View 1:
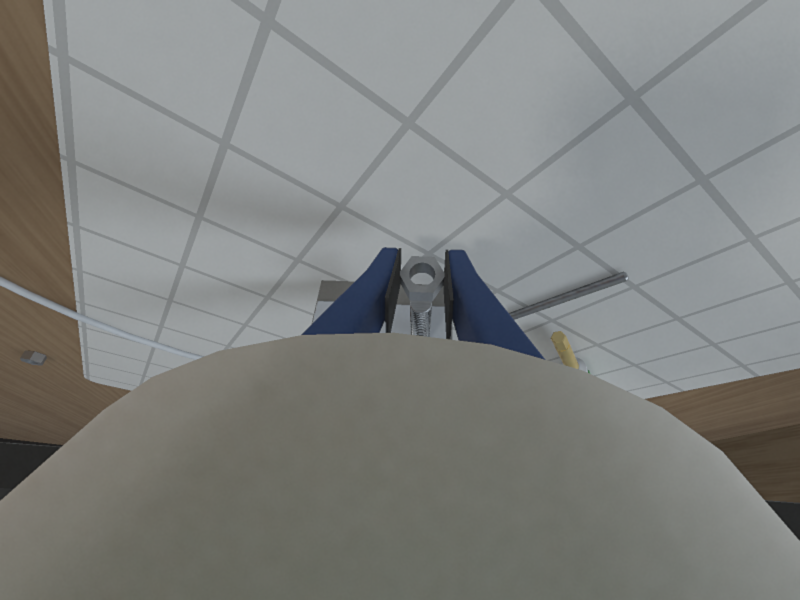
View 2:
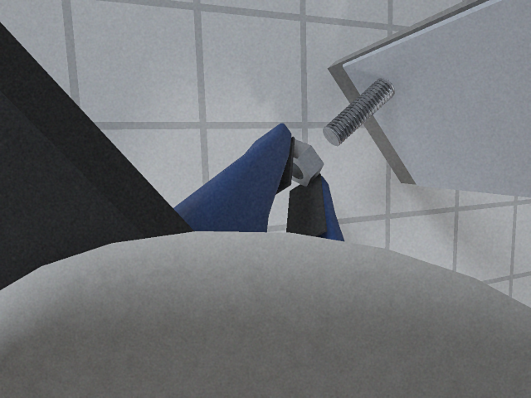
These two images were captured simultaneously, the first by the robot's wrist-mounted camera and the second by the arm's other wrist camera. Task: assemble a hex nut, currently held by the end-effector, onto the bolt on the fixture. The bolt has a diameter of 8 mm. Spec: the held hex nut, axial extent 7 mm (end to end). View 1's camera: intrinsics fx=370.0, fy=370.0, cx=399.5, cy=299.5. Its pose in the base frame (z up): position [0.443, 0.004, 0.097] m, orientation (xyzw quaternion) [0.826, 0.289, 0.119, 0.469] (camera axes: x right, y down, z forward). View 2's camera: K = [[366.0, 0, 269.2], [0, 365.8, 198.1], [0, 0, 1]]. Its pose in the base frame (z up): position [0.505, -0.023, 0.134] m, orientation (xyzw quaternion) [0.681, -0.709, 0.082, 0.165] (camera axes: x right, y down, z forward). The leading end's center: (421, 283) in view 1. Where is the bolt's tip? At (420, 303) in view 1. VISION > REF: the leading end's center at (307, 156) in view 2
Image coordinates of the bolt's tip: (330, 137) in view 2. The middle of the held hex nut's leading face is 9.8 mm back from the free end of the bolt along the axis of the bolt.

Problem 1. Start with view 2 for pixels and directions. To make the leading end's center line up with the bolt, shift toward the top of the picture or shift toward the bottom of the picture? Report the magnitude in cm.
down, 0.1 cm

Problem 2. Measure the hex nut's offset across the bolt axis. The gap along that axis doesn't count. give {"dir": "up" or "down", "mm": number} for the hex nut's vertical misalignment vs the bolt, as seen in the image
{"dir": "up", "mm": 1}

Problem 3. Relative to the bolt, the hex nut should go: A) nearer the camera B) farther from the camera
A

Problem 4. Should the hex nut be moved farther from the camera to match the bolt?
No

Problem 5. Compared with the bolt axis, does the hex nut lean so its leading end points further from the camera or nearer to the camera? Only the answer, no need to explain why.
further

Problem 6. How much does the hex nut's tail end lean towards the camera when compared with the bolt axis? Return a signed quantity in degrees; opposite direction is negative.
7.9
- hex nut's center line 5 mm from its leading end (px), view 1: (422, 276)
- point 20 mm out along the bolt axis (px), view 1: (421, 268)
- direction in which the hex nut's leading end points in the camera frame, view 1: [0.04, 0.41, 0.91]
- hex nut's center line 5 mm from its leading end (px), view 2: (297, 166)
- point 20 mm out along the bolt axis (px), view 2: (286, 177)
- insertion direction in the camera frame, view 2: [0.73, -0.66, 0.19]
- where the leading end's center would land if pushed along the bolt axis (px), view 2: (328, 137)
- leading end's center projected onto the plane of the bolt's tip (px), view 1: (421, 299)
